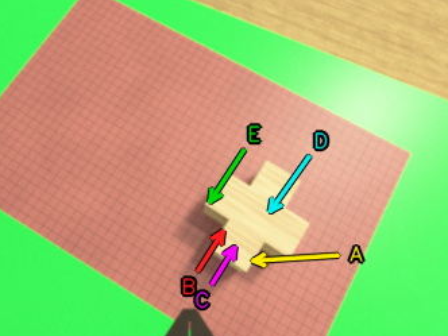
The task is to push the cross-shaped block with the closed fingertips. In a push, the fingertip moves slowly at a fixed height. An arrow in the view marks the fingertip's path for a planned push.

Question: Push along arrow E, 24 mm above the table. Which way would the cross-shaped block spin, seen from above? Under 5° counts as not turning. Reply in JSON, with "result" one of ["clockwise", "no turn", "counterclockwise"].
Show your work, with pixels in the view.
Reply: The push goes from (243, 150) to (210, 201).
In the view, it goes mostly down.
The center of mass is at (252, 217).
The push's line passes left of the center of mass.
Pushing down, left of the center of mass, turns it counterclockwise.
Answer: {"result": "counterclockwise"}
